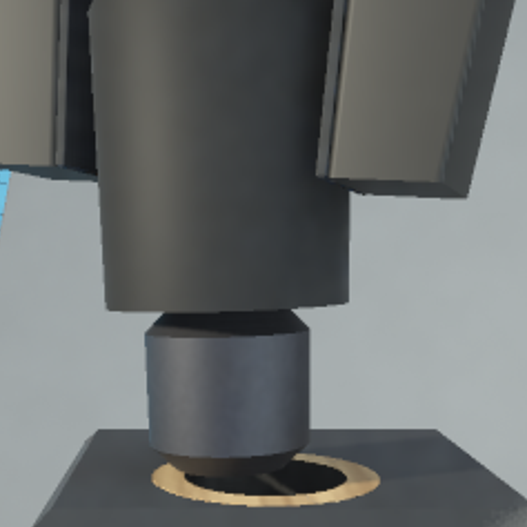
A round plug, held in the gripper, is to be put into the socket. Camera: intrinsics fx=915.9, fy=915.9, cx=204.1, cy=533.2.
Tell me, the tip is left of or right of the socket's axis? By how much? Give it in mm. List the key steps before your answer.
Tip at x=230, y=464, socket at x=265, y=476
Gap along the axis ≈ 1.0 mm
Pushed straight in, it lands at x=229, y=475
Its miss has a component of 35.2 px left
Scale that way ≈ 11.03 px/mm
Offset = 35.2 / 11.03 = 3.2 mm
So: left, 3.2 mm

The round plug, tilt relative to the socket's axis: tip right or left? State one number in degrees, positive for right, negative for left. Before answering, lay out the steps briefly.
Tip at x=230, y=464
30 mm back along its center line: x=222, y=102
If it were straight, that would be at x=233, y=101
The difference has a component of 11.1 px left
At about 12.35 px/mm, that's 11.1 / 12.35 = 0.9 mm
Its tail end leans asin(0.9 / 30) = 2° that way, so its tip points right
So: 2

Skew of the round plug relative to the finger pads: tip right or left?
right

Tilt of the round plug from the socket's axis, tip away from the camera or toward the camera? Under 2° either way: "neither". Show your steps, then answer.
If it were straight, the round plug would be seen about 77° from end-on
It's seen about 78° from end-on
Its tail end leans 78 - 77 = 1° away from the camera, so its tip points toward the camera
So: neither

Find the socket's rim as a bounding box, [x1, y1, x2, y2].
[184, 458, 347, 496]

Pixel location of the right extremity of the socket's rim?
x=346, y=476

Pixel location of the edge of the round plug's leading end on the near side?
x=228, y=477

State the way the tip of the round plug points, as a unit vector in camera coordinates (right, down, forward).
[0.03, 0.96, 0.28]

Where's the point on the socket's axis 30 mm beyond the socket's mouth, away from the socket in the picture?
x=272, y=115

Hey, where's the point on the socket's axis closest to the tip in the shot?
x=265, y=464
